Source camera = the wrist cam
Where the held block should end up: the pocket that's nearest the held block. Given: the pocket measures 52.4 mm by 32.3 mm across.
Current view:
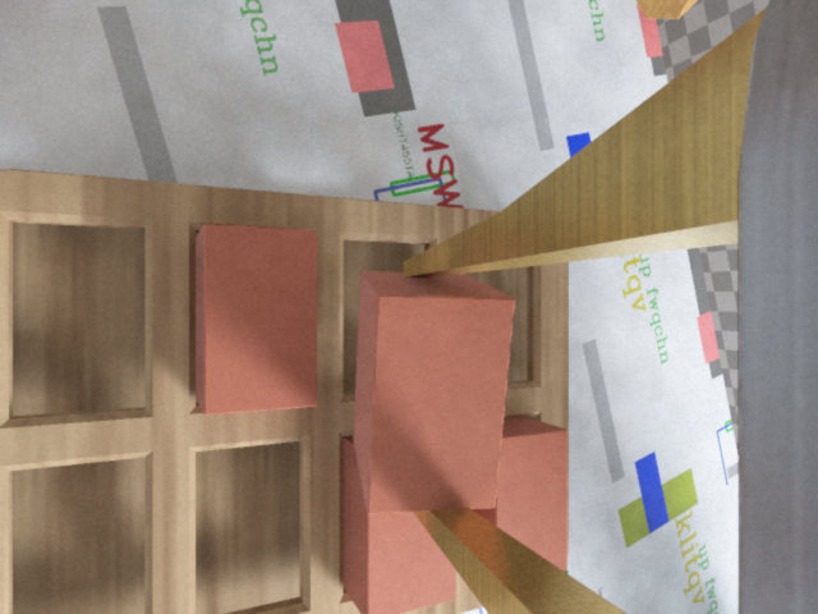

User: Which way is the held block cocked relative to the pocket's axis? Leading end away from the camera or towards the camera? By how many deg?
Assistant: 13.0° away
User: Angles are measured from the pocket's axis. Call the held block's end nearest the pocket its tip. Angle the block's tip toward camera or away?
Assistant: toward
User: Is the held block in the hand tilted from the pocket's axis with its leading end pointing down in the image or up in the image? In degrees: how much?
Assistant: 12.6° up
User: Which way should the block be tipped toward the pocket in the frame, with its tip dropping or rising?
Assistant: dropping
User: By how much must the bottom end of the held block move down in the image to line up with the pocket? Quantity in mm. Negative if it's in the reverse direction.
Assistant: -12
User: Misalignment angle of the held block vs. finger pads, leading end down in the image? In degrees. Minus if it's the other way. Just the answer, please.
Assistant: -10.8
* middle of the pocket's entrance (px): [390, 316]
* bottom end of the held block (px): [408, 358]
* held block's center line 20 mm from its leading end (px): [422, 379]
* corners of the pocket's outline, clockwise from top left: [345, 237], [432, 242], [432, 390], [345, 396]
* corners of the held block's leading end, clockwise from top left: [360, 270], [465, 274], [452, 437], [353, 439]
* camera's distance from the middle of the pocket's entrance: 18.7 cm
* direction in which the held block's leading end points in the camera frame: [-0.17, -0.19, 0.97]
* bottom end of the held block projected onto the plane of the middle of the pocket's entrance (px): [376, 351]
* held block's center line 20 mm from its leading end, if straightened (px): [440, 364]
